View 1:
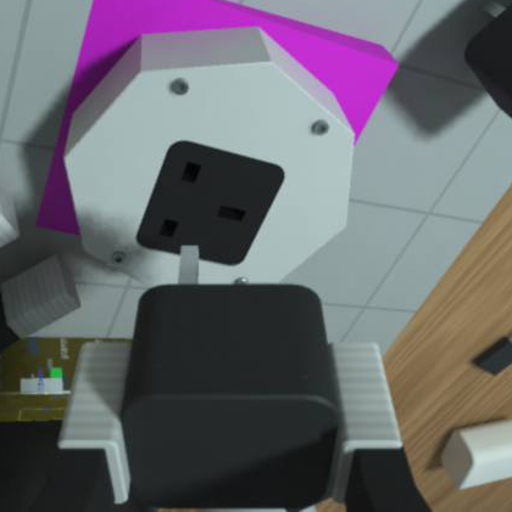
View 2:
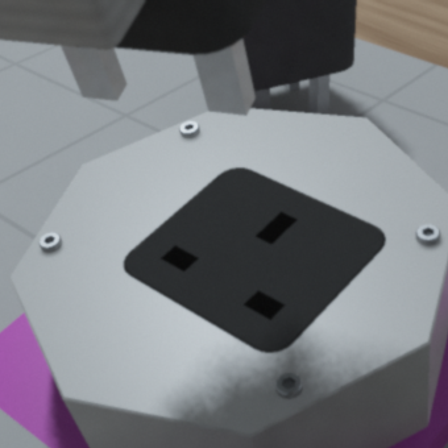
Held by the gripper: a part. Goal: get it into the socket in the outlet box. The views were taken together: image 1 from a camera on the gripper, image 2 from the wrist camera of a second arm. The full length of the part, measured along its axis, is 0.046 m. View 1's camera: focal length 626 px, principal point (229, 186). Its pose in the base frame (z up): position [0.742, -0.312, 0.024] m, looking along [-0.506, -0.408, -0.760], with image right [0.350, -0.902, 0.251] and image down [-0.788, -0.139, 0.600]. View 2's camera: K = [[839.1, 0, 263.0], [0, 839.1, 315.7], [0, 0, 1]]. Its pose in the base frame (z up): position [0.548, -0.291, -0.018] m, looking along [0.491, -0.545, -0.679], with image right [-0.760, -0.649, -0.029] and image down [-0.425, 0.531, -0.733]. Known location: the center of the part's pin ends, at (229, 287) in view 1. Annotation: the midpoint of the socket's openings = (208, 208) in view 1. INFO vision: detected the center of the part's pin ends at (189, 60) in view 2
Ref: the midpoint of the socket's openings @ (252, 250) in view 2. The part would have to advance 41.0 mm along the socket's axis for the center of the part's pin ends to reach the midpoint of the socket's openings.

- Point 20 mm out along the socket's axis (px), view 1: (214, 250)
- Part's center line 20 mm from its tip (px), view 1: (229, 350)
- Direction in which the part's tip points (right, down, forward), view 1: [0.00, -0.58, 0.81]
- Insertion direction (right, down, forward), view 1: [-0.10, -0.57, 0.82]
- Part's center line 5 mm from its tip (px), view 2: (181, 34)
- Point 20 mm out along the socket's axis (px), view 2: (236, 172)
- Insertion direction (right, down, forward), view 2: [0.13, 0.64, 0.76]
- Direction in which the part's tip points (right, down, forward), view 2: [0.16, 0.56, 0.82]
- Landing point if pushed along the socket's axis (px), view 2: (230, 238)
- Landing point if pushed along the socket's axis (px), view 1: (215, 193)
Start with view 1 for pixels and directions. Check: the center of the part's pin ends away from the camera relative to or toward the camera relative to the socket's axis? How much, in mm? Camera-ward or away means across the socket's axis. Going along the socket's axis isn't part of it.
Toward, 5.4 mm
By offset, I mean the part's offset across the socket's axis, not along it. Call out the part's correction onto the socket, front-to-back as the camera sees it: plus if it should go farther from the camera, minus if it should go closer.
+5.4 mm
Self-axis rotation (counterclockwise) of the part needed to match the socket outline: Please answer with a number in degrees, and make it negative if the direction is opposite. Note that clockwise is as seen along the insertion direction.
-21
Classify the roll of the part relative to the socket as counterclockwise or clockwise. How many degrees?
Counterclockwise, 21 degrees
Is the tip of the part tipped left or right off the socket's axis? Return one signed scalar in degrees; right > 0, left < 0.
6
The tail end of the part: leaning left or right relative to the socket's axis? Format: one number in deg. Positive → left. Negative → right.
6
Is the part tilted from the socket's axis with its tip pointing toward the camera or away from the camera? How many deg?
0 degrees
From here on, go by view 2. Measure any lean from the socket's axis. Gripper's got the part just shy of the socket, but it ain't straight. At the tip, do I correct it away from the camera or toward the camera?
Toward
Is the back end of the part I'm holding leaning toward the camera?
Yes.
